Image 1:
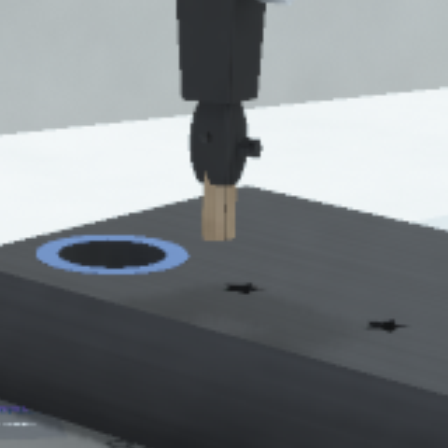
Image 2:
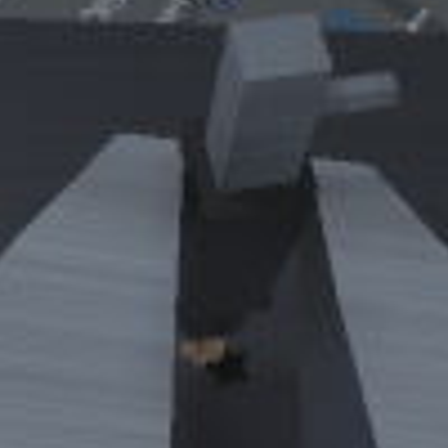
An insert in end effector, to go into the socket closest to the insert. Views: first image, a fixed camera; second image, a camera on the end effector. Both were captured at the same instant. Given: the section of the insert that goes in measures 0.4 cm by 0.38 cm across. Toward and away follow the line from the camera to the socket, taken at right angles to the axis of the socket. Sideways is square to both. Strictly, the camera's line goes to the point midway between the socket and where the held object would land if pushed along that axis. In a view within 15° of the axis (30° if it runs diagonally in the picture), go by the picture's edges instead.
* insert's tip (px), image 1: [217, 238]
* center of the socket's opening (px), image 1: [242, 288]
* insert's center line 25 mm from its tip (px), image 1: [220, 23]
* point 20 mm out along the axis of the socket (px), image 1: [247, 120]
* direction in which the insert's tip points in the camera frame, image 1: [0.00, 0.96, 0.27]
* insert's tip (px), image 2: [199, 352]
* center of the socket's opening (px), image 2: [228, 366]
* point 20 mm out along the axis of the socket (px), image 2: [266, 291]
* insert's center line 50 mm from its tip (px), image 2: [272, 76]
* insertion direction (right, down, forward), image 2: [-0.18, 0.41, 0.89]
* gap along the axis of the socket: 5.4 mm
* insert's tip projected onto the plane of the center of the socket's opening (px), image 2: [191, 370]
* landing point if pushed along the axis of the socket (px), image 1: [215, 282]
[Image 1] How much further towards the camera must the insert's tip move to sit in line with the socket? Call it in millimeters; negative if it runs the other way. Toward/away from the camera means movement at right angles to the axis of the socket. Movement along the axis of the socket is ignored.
2.1
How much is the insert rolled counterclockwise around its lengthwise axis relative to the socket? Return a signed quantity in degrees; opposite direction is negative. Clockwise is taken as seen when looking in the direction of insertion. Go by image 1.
10
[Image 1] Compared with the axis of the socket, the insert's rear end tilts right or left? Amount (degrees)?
left, 1°
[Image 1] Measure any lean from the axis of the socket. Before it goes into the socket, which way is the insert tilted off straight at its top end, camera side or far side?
Far side
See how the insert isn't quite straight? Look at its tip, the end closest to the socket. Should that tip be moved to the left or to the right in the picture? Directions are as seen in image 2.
Left
